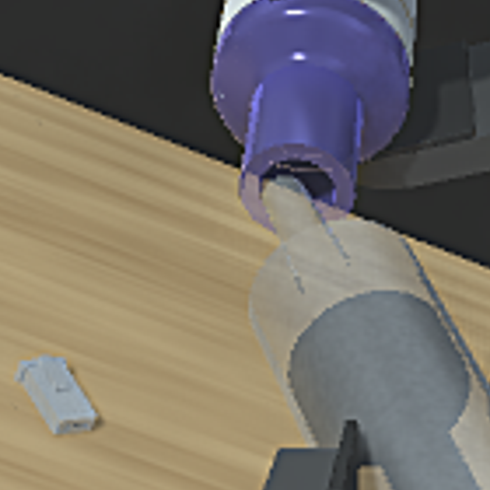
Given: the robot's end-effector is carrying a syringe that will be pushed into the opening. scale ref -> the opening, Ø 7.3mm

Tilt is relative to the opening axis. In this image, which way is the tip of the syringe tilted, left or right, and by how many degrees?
Left, 21 degrees
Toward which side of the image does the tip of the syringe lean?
Left
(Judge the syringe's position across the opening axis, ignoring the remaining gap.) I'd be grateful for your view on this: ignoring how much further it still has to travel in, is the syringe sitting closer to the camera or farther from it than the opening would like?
closer
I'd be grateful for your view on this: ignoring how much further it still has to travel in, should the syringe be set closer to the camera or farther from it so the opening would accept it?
farther
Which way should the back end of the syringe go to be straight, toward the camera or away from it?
Away from the camera, by 4°.
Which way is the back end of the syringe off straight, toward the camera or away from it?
Toward the camera, by 4°.
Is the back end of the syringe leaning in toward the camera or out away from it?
toward
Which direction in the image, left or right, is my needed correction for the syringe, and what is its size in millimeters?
Right, 1 mm
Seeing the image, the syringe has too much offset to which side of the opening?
The left
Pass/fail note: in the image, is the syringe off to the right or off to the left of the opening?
Off to the left
